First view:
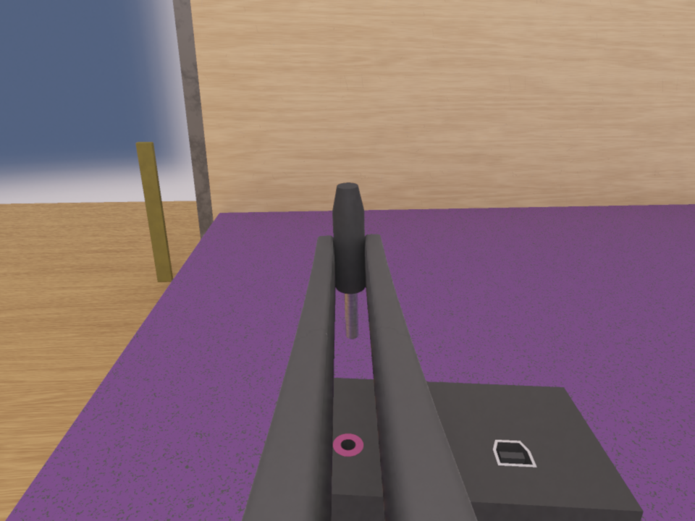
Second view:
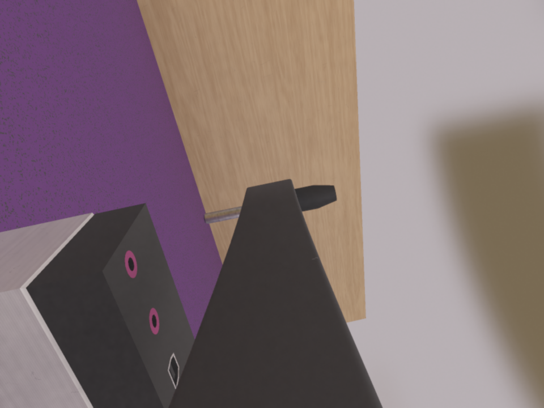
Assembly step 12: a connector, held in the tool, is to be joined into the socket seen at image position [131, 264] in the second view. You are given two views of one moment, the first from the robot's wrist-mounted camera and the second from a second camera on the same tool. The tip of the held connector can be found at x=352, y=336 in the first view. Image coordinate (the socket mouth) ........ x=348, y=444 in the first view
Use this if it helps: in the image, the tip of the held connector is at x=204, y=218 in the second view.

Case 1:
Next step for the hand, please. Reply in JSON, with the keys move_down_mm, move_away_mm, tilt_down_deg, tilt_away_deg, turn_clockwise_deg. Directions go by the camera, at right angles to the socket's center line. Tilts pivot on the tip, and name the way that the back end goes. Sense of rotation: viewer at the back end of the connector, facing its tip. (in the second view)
{"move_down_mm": 9.6, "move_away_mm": -20.3, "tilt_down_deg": -1, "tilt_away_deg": 7, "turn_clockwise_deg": 0}
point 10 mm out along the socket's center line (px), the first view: x=348, y=415
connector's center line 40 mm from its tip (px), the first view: x=348, y=215
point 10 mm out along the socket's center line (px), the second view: x=163, y=257
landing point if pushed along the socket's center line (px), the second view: x=147, y=231
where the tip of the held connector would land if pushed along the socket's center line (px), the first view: x=351, y=393
